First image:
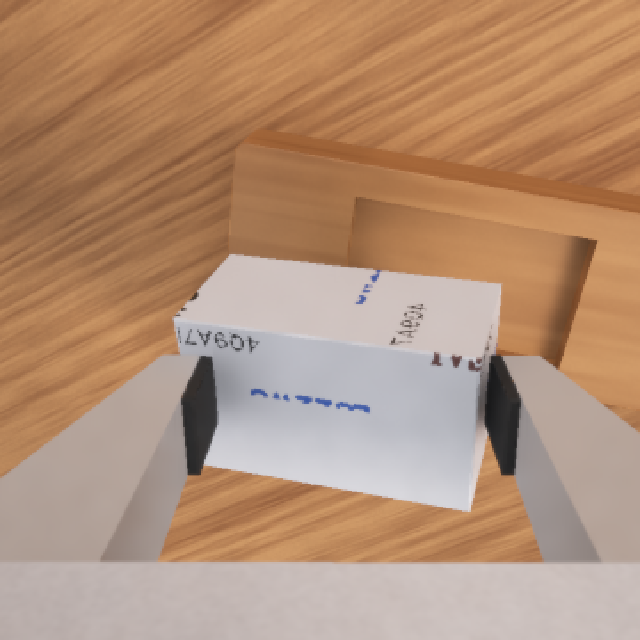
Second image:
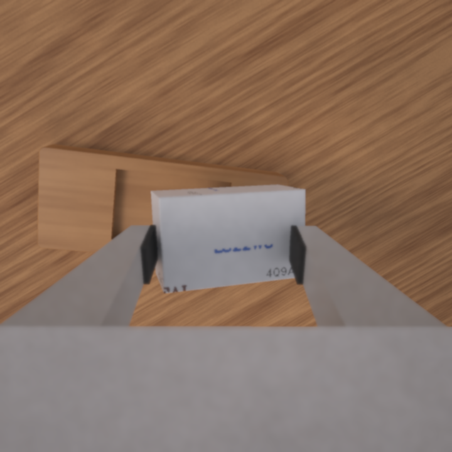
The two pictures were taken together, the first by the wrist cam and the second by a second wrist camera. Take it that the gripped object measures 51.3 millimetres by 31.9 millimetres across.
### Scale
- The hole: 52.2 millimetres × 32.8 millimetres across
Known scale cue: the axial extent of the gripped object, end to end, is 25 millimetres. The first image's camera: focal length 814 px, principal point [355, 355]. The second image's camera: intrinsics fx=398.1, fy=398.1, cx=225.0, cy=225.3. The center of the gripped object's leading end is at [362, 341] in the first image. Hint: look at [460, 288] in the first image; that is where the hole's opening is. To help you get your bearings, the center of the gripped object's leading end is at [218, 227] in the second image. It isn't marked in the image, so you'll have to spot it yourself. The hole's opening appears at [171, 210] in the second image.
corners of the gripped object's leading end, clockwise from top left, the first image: [231, 253], [502, 282], [489, 425], [247, 389]
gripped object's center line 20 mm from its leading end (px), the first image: [332, 401]
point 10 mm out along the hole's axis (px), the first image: [459, 306]
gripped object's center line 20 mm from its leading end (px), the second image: [232, 237]
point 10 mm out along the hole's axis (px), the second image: [171, 216]
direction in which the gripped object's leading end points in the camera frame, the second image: [-0.28, -0.17, 0.95]
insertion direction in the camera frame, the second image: [-0.14, -0.28, 0.95]
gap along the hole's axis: 29 mm
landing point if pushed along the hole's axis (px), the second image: [210, 210]
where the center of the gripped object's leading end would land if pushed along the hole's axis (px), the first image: [378, 283]
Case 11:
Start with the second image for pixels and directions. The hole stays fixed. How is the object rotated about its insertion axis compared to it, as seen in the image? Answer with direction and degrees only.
counterclockwise 8 degrees
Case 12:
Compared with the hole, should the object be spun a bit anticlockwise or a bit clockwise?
clockwise
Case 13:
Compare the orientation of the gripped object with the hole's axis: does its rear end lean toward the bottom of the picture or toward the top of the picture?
up
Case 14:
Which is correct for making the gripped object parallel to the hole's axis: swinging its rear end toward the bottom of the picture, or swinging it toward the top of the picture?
down
